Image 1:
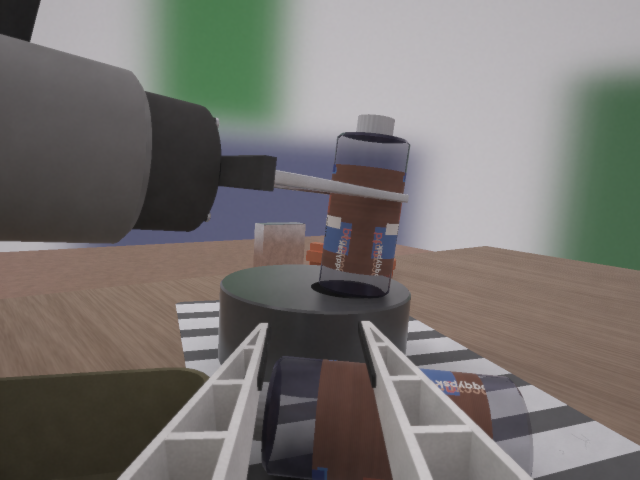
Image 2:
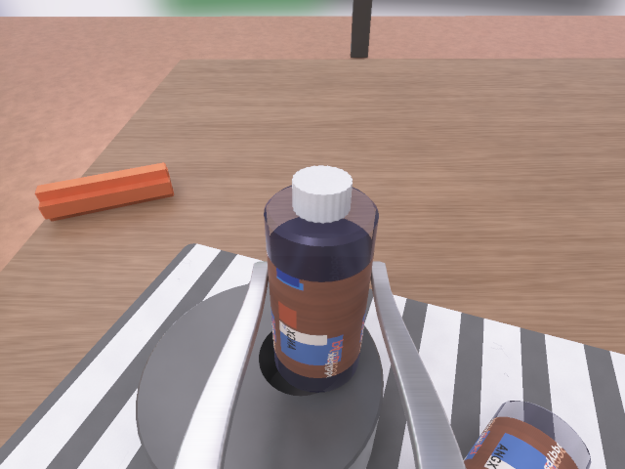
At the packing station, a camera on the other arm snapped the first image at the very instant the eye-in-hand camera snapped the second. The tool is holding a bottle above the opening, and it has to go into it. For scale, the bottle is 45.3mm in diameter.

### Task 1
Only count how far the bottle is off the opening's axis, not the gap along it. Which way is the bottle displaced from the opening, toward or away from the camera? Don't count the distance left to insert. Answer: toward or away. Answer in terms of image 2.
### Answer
toward
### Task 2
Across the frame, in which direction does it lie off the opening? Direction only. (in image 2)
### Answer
right
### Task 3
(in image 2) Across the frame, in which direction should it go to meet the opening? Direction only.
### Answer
left
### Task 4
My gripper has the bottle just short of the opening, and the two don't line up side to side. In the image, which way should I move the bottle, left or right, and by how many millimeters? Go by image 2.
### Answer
Left, 8.0 mm
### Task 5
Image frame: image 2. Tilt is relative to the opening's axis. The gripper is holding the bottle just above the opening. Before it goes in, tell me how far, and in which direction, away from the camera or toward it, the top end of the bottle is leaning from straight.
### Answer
4 degrees, away from the camera
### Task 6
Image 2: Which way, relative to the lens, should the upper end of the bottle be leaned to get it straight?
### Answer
Toward the lens
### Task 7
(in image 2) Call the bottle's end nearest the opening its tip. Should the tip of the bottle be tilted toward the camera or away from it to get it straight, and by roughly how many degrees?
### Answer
Away from the camera, 4°
